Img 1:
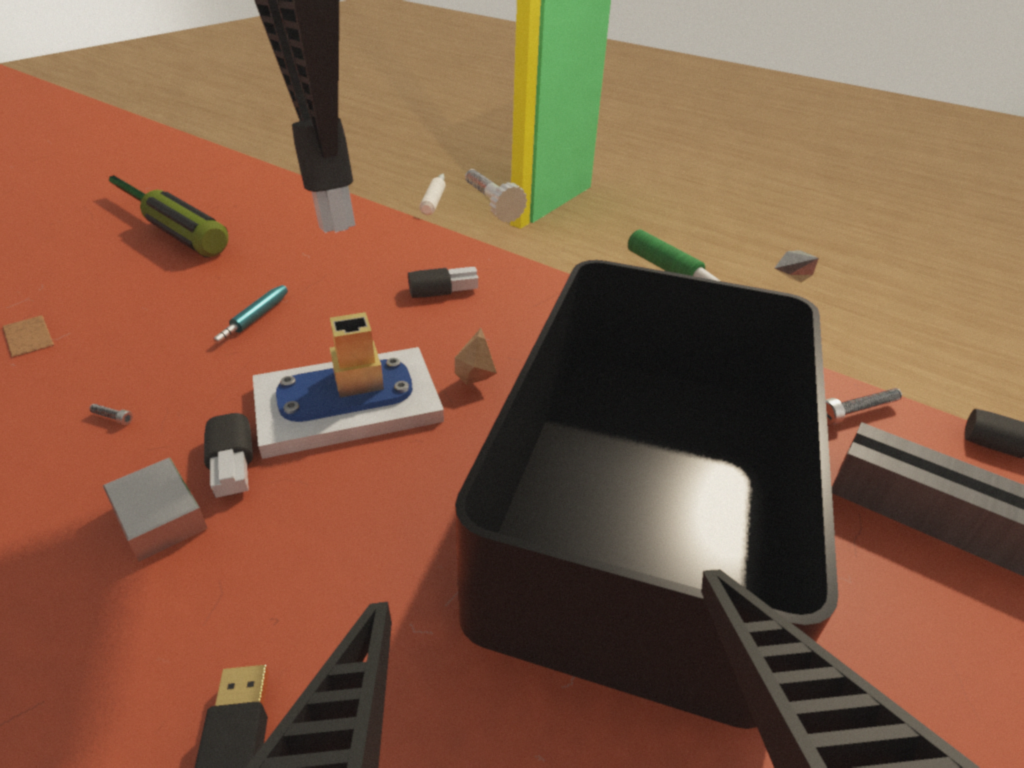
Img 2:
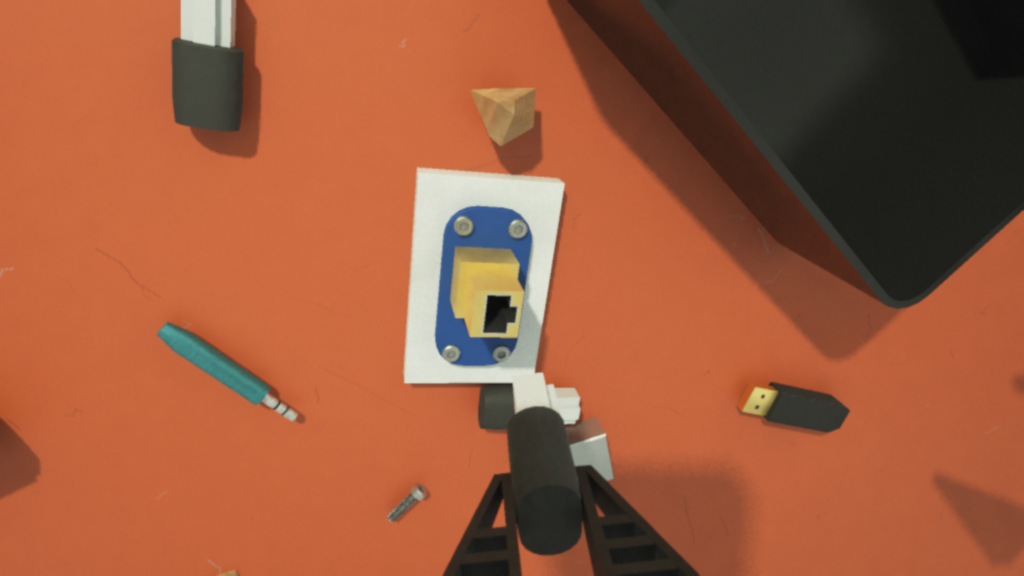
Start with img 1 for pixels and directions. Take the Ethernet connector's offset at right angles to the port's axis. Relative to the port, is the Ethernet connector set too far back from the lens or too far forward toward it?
Too far back from the lens, 0.8 mm.
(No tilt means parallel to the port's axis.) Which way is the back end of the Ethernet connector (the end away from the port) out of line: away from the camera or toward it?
Away from the camera
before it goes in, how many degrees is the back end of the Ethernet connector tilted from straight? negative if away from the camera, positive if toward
-7°
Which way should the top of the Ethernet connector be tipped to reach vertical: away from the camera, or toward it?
toward
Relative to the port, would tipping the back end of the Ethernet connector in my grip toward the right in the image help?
Yes
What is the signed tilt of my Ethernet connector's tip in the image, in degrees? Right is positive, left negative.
3°
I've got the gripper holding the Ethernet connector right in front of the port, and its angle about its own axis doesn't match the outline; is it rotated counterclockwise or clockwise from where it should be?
It's rotated 11° counterclockwise from where it should be.
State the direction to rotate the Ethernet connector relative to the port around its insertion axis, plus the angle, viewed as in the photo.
clockwise, 11°
